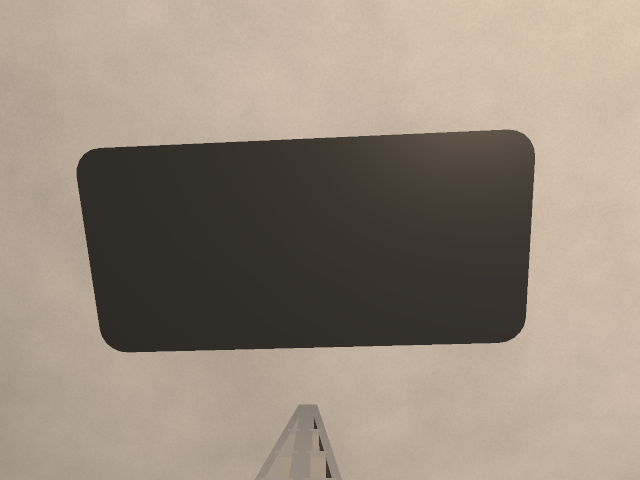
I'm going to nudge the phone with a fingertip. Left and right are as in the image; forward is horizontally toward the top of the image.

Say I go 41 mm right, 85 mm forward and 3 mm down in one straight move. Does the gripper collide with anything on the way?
Yes.
